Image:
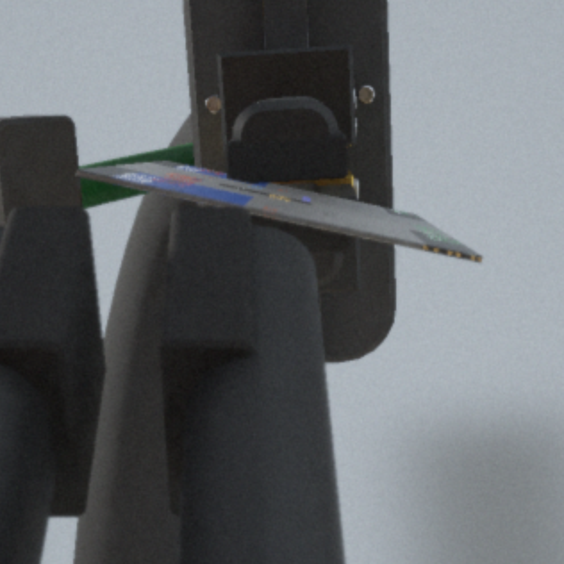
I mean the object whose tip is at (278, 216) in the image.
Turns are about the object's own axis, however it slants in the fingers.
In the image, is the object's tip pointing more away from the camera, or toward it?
Toward
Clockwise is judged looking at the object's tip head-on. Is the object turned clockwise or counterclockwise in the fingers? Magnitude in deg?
Clockwise, 15 degrees
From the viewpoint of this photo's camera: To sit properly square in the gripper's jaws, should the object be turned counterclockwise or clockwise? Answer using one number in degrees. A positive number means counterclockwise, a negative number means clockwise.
15
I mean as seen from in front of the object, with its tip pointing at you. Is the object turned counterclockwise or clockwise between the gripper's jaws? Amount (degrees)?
Clockwise, 15 degrees
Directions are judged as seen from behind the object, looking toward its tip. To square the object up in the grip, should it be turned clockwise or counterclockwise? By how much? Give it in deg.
Clockwise, 15 degrees
